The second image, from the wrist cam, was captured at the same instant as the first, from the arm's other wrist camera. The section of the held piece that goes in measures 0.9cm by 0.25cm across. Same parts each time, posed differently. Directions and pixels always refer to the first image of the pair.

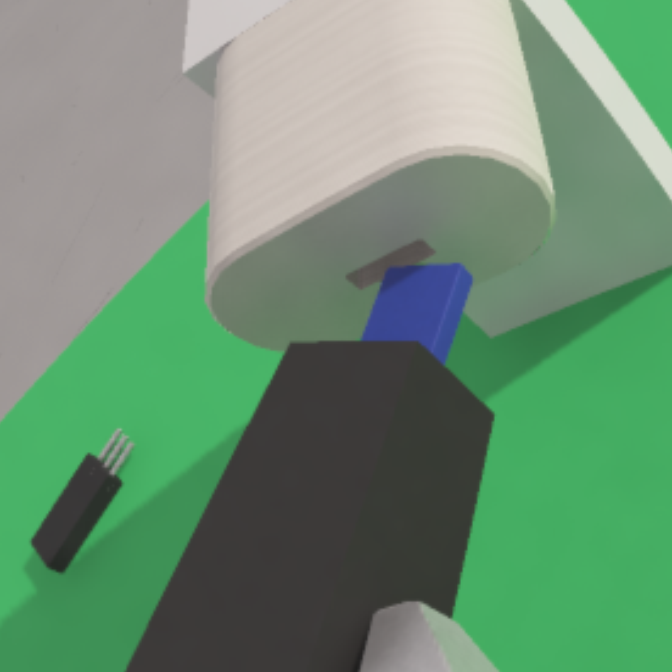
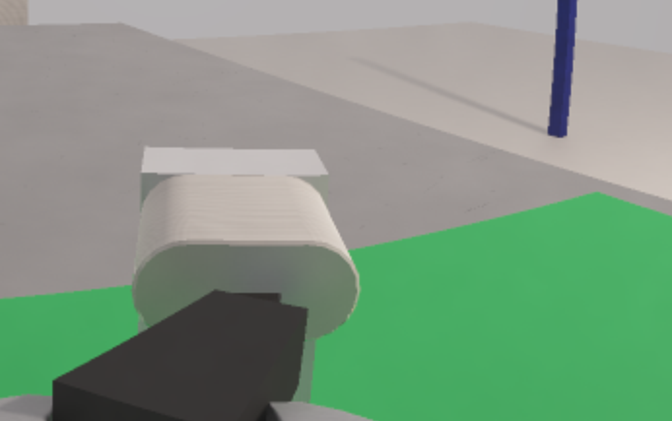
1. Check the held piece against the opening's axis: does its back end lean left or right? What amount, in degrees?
left, 22°

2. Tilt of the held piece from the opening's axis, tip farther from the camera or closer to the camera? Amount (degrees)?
closer, 12°

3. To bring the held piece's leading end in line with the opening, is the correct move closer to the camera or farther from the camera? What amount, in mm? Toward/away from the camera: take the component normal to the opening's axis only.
farther, 2.0 mm

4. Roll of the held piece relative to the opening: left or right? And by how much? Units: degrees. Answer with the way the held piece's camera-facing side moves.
right, 2°
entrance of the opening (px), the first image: [389, 264]
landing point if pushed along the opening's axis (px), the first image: [427, 248]
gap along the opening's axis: 3.0 mm

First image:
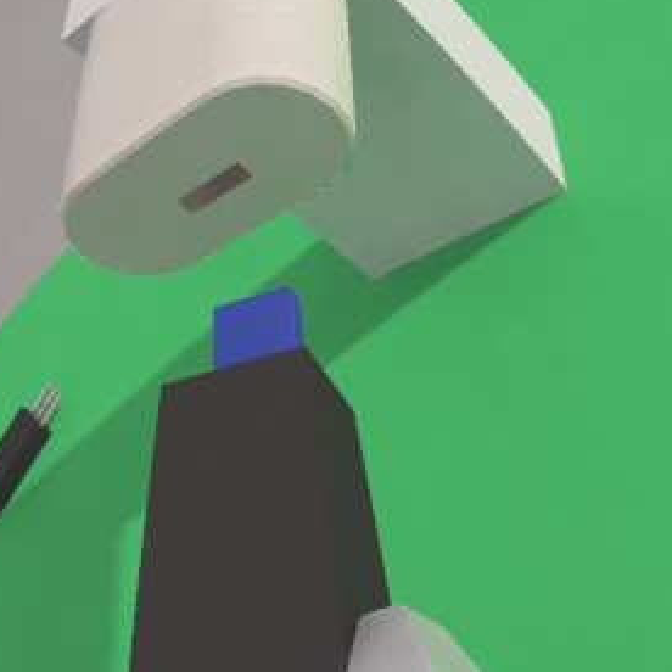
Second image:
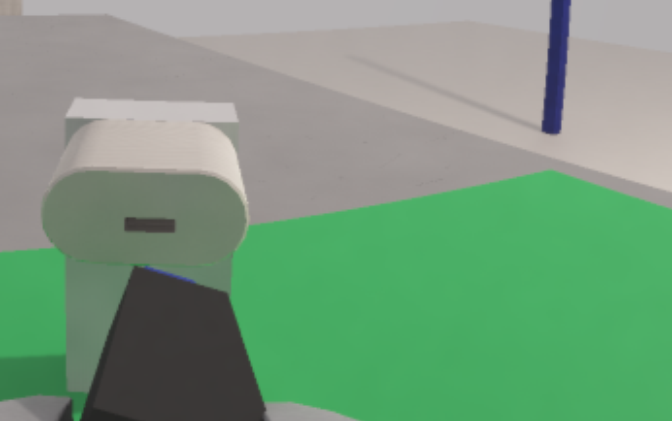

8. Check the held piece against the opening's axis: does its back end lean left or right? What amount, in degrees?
right, 3°

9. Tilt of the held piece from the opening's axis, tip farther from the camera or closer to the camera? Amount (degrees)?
closer, 3°

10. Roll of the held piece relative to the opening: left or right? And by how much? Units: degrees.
right, 17°
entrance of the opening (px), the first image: [214, 188]
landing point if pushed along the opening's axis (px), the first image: [257, 188]
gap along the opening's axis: 17.0 mm

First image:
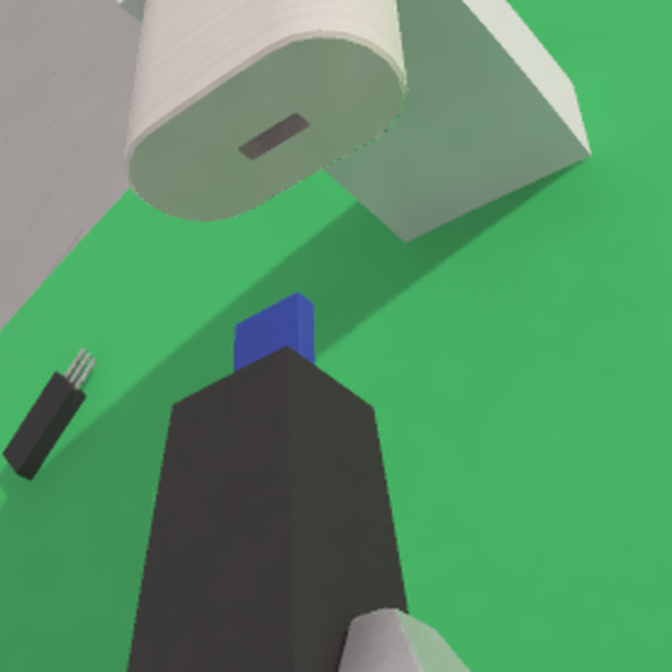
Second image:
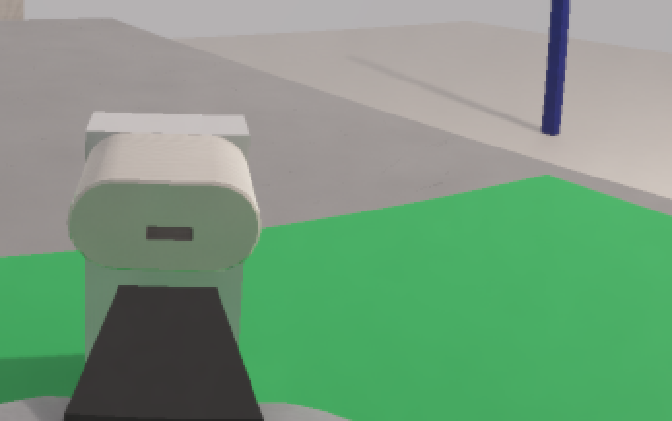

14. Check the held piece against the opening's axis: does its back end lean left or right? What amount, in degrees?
0°

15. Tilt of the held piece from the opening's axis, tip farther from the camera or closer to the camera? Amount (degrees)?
0°

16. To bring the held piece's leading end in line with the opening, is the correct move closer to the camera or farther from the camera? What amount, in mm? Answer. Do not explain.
0.0 mm

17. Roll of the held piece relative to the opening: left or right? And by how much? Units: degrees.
0°
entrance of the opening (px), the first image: [273, 136]
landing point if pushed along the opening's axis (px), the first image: [273, 136]
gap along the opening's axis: 28.2 mm

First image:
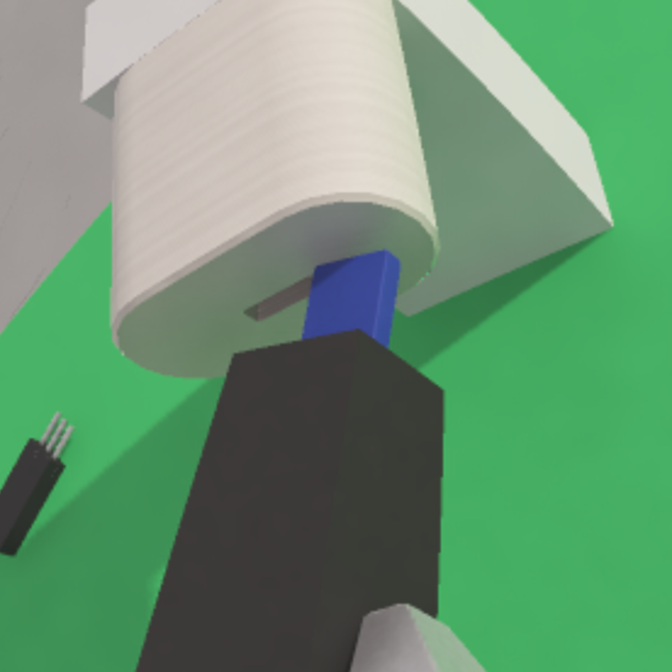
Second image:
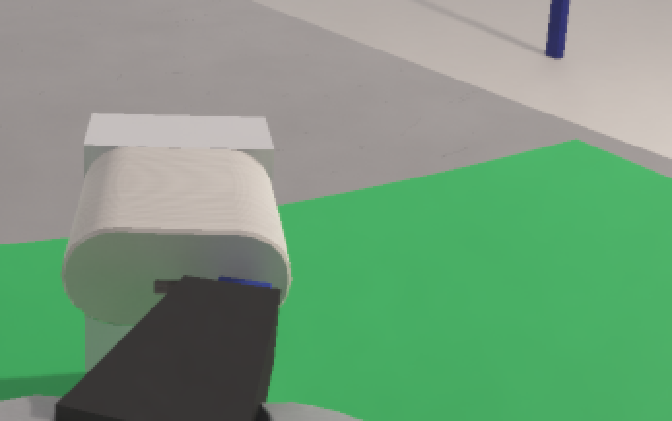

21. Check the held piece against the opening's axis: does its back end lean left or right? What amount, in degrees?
left, 14°

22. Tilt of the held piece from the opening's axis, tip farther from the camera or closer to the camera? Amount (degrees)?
closer, 7°

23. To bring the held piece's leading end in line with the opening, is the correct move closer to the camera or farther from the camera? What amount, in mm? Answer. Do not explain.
farther, 6.9 mm

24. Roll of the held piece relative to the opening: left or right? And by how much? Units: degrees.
0°
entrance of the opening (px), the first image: [284, 299]
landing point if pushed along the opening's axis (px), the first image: [356, 252]
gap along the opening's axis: 1.3 mm
